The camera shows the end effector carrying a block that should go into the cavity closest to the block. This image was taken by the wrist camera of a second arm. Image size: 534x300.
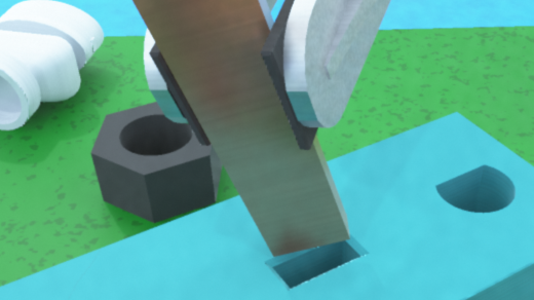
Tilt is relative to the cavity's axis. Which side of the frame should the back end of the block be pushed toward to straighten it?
Right

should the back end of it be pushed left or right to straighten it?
right

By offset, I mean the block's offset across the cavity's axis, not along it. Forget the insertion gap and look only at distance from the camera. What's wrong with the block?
Too far from the camera.

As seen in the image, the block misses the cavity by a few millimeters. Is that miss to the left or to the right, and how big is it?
To the left, 1.5 mm

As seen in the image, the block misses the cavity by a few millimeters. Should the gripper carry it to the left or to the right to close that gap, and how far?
To the right, 1.5 mm

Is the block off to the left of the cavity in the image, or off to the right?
It's off to the left.

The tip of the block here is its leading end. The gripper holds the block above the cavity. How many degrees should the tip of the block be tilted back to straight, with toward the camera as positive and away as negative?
+11°

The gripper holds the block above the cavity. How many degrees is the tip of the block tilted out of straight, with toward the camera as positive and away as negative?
-11°

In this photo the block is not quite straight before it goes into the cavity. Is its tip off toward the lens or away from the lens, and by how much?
Away from the lens, 11°

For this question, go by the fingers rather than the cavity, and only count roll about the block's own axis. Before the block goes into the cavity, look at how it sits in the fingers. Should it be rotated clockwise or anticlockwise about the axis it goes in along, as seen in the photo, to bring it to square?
It should be rotated clockwise.

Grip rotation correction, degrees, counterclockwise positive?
-22°

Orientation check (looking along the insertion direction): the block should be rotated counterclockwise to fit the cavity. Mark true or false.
True

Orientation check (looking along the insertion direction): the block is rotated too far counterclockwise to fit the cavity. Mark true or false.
False

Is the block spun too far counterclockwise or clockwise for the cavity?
Clockwise
